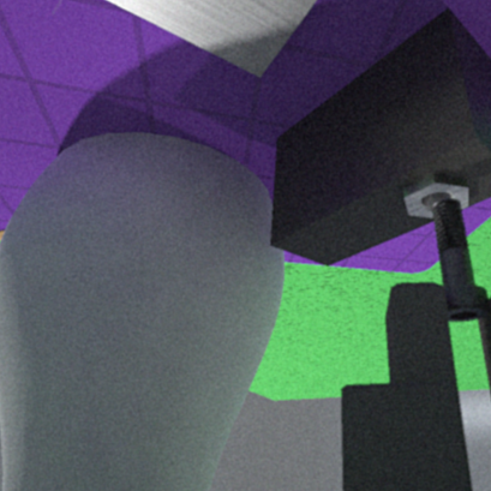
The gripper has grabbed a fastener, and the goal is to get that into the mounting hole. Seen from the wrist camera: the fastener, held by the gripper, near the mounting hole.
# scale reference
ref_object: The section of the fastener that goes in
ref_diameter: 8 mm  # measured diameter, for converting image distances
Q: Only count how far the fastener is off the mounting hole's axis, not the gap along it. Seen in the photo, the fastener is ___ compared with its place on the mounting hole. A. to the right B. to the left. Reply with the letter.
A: A
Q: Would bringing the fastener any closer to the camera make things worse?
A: Yes
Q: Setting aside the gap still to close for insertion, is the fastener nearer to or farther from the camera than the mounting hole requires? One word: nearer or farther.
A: nearer
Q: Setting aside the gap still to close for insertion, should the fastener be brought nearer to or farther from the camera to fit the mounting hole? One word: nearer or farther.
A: farther
